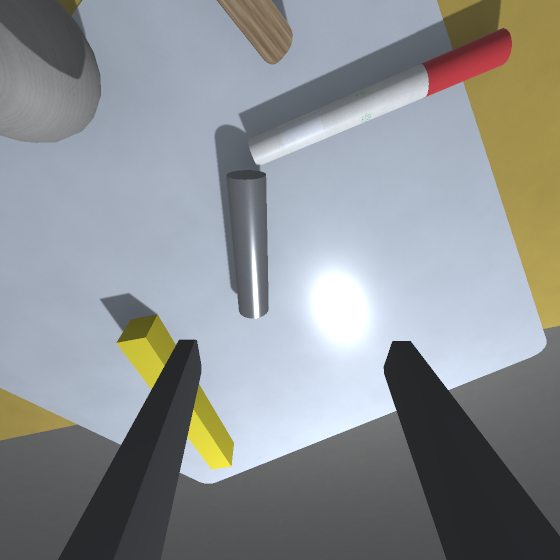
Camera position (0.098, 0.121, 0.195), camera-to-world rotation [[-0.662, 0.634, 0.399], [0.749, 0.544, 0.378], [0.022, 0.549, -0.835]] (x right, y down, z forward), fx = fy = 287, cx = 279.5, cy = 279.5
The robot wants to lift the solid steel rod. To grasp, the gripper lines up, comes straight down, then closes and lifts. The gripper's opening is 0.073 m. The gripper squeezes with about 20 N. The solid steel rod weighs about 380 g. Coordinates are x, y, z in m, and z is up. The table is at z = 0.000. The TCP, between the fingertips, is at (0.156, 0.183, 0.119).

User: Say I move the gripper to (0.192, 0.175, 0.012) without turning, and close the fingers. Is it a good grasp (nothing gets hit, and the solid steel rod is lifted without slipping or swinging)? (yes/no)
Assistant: yes

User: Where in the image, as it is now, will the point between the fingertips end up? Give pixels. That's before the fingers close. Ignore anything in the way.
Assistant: (244, 263)

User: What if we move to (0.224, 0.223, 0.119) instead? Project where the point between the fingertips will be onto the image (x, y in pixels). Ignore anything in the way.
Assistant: (262, 454)
